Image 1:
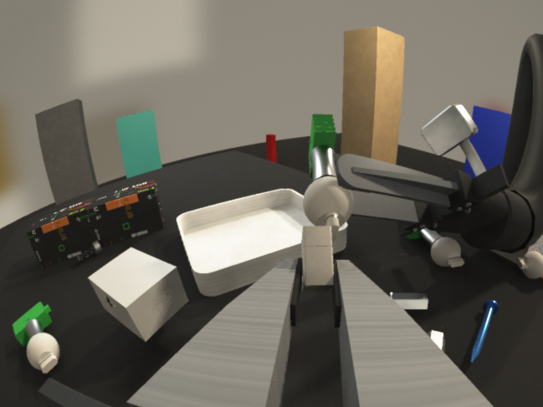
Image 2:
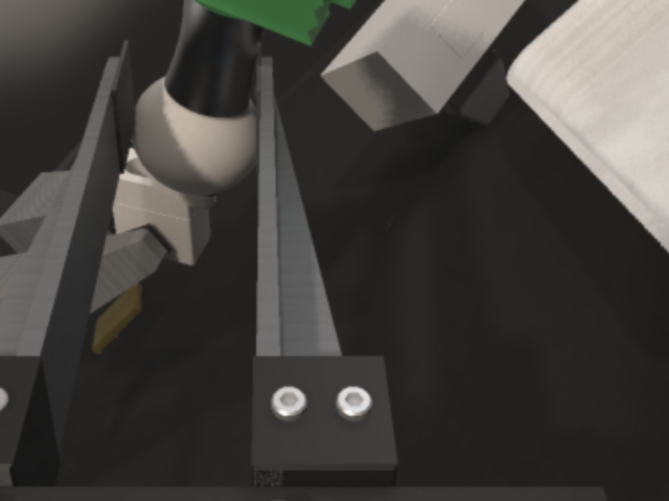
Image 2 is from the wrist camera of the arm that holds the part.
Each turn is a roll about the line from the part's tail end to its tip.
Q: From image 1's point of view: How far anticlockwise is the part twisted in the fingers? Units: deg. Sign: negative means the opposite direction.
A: 20
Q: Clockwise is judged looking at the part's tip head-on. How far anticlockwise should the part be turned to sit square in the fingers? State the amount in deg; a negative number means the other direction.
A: -20
